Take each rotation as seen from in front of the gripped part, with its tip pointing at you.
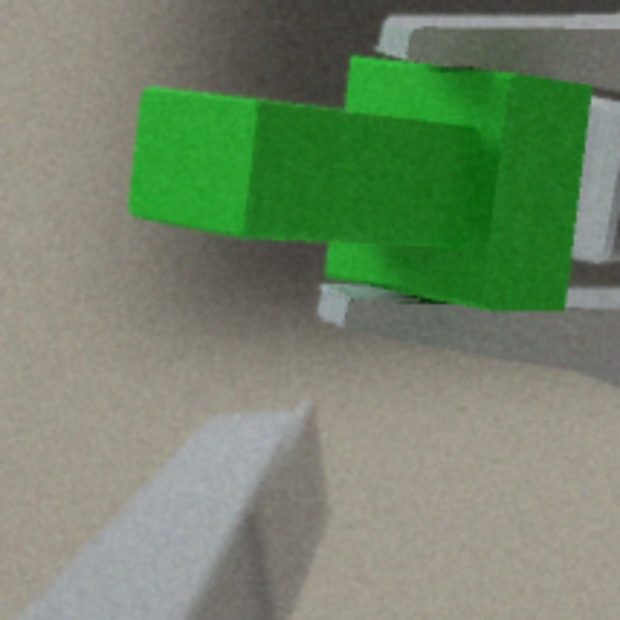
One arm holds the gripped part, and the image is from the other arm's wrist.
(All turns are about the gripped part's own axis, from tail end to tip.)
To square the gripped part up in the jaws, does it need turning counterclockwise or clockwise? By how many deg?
Clockwise, 9°
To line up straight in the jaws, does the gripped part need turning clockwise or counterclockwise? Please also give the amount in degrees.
Clockwise, 9°
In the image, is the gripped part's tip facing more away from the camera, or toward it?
Toward
